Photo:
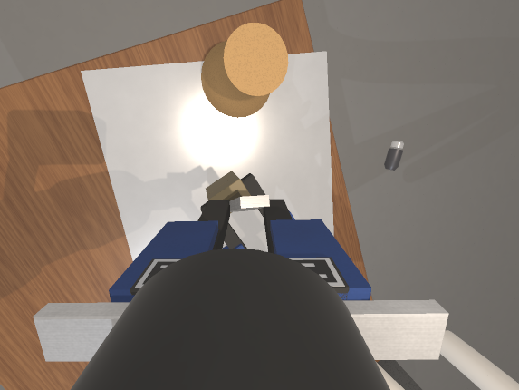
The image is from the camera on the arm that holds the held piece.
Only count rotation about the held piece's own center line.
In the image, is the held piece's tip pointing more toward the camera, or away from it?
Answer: Away
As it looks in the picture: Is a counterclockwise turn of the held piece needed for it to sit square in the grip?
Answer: No
